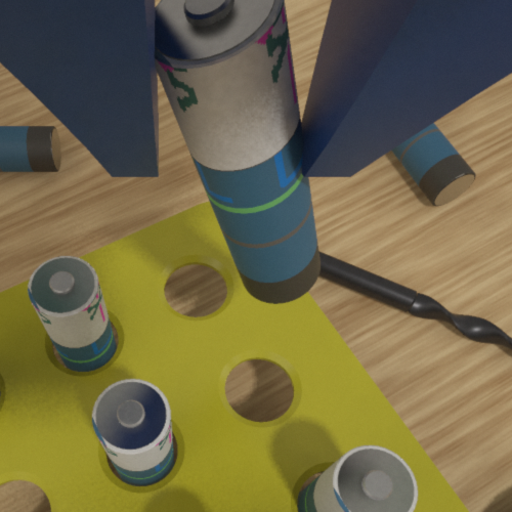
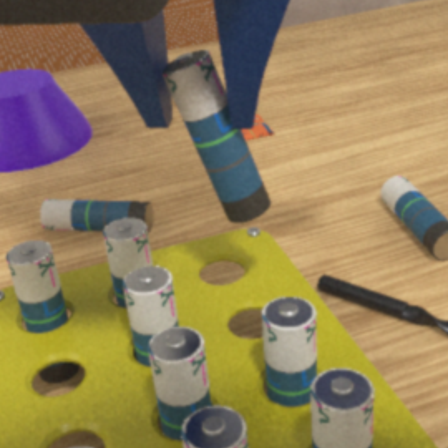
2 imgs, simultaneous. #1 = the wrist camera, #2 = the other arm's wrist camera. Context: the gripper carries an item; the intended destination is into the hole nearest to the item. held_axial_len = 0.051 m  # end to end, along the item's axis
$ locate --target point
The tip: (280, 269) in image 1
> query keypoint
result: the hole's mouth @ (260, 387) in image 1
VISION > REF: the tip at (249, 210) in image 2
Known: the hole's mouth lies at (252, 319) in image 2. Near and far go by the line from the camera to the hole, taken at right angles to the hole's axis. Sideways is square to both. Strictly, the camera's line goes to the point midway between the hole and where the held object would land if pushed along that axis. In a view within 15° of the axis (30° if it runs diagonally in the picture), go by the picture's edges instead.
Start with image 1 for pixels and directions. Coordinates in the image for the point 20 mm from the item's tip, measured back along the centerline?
(261, 200)

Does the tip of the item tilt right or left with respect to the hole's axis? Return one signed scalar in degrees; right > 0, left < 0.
16.0

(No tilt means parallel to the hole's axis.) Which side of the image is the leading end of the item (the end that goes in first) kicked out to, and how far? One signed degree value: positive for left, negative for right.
-16.0°

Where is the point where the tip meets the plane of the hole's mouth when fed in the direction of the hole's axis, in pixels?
(256, 348)

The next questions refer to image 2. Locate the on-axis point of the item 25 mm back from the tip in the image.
(218, 139)

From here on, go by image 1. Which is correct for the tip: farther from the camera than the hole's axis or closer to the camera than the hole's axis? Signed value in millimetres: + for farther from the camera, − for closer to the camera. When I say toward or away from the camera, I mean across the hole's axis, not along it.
9.3

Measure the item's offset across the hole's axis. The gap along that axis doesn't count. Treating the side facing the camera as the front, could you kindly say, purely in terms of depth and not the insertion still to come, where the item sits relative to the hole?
Behind it

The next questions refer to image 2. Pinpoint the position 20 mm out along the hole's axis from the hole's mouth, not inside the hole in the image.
(248, 267)

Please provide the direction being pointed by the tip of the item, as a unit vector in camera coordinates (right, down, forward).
[0.38, 0.81, 0.45]

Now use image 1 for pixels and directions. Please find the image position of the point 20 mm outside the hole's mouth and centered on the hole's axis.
(273, 352)

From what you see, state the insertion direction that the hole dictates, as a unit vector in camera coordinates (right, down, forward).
[0.02, 0.38, 0.92]

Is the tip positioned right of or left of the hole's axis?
left

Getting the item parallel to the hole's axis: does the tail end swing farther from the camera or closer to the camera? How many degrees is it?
6.8 degrees farther

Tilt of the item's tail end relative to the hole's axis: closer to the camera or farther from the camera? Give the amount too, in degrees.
6.8 degrees closer

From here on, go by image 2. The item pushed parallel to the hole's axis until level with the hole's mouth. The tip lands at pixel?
(255, 300)
